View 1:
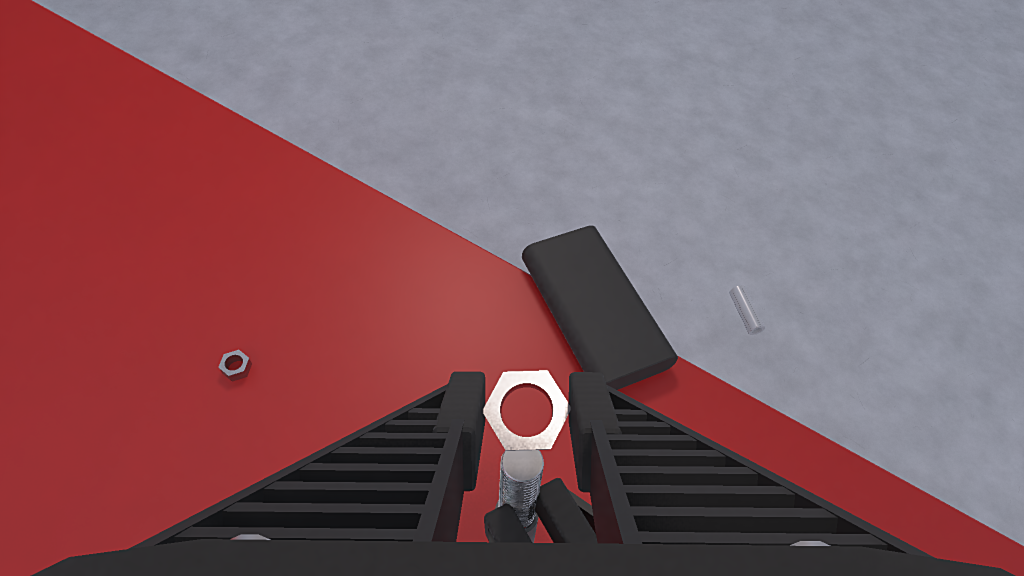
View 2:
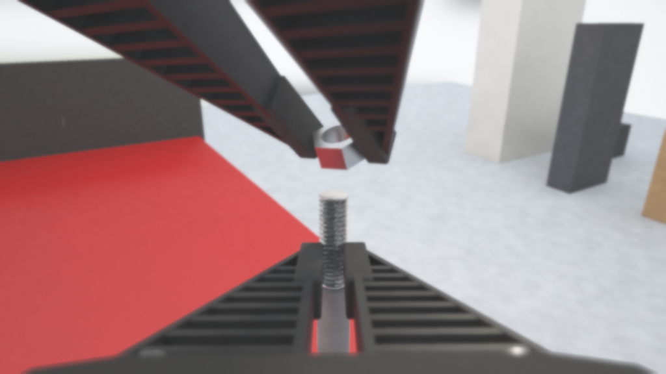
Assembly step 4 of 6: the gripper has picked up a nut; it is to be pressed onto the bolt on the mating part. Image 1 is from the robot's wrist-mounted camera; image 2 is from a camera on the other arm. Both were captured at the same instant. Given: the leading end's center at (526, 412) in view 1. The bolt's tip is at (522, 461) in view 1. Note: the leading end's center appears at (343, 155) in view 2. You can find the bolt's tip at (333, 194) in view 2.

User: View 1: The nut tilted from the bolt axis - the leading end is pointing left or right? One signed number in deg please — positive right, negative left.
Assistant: 0

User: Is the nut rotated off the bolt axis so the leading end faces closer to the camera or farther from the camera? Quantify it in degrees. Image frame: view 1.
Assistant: farther, 23°

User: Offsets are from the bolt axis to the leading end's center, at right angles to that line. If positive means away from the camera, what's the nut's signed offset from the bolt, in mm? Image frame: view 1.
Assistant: +4.9 mm

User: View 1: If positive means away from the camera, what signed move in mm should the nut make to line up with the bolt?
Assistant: -4.9 mm
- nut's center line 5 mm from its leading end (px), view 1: (526, 410)
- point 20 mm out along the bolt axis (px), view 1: (528, 409)
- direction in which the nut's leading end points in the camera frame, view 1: [0.02, 0.25, 0.97]
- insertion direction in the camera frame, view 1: [-0.03, 0.61, 0.79]
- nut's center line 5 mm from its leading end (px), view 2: (339, 139)
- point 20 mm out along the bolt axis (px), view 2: (334, 117)
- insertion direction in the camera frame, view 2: [0.00, 0.96, 0.29]
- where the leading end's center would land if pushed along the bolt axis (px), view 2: (343, 189)
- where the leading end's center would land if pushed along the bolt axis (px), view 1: (524, 436)

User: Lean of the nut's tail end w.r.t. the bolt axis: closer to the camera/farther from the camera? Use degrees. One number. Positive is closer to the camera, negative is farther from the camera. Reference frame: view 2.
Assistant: +20

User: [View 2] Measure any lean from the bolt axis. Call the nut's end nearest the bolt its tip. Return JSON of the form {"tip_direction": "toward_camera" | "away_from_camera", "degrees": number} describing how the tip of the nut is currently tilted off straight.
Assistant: {"tip_direction": "away_from_camera", "degrees": 20}
